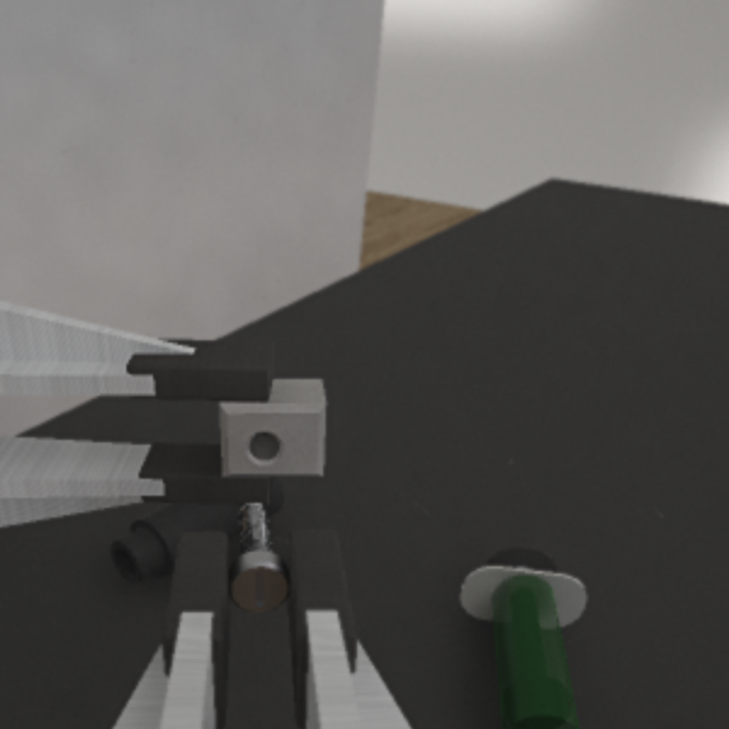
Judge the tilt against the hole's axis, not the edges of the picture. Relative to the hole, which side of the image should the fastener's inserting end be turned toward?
Right
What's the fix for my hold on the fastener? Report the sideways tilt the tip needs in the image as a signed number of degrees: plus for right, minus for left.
2.7°
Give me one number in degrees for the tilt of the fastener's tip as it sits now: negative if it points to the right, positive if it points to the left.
+2.7°
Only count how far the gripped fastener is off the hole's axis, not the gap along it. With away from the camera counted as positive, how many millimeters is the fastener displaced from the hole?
-2.8 mm
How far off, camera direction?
2.8 mm too close to the camera.
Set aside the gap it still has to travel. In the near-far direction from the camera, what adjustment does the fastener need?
Move it farther from the camera.
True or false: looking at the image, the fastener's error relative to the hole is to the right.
False
